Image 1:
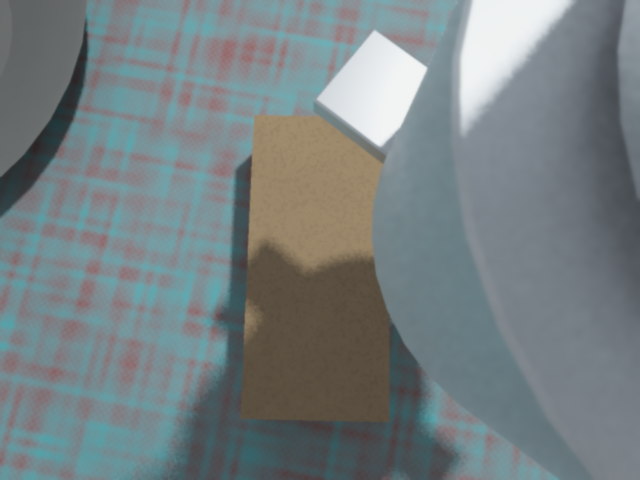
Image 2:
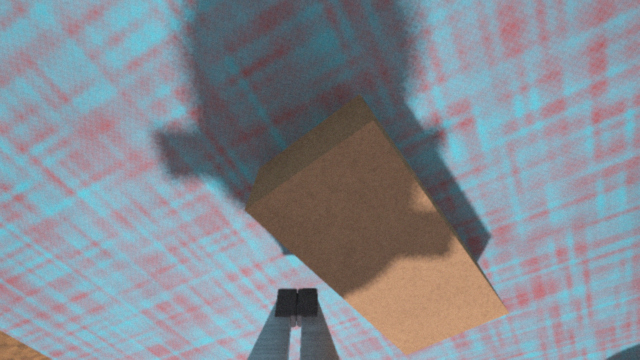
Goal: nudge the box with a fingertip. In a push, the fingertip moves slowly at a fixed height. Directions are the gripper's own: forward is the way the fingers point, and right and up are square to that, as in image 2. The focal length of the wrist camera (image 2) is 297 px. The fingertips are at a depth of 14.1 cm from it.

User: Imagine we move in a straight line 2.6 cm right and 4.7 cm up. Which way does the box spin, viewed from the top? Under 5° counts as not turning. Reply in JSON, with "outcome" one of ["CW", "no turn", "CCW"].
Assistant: {"outcome": "CW"}

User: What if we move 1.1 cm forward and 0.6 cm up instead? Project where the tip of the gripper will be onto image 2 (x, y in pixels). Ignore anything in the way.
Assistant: (298, 268)

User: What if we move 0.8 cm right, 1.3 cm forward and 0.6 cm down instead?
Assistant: (315, 280)
